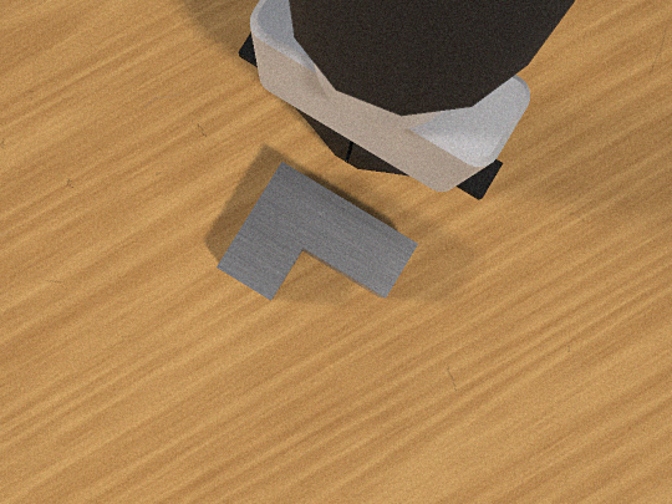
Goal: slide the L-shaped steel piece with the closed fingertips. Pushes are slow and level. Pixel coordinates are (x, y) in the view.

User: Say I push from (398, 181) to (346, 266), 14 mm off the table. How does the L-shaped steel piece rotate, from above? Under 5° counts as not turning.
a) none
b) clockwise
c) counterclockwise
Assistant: b
